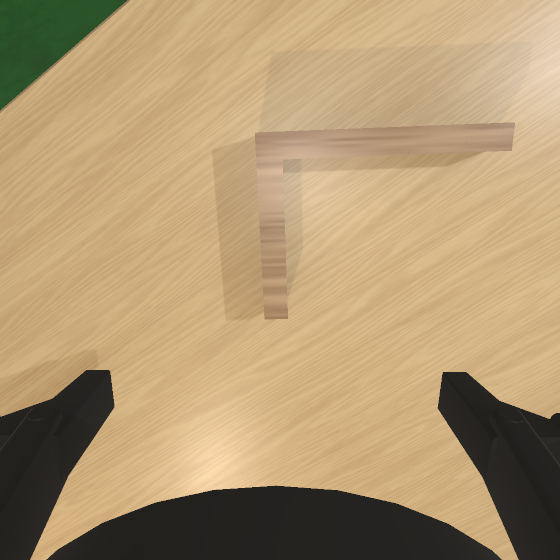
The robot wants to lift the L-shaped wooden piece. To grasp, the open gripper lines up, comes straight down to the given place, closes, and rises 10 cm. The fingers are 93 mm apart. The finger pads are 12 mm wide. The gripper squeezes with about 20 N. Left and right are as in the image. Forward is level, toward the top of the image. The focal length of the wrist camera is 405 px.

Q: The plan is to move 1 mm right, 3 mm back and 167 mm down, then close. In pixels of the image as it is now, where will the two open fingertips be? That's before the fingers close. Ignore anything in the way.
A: (211, 259) and (347, 260)

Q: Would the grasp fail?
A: No
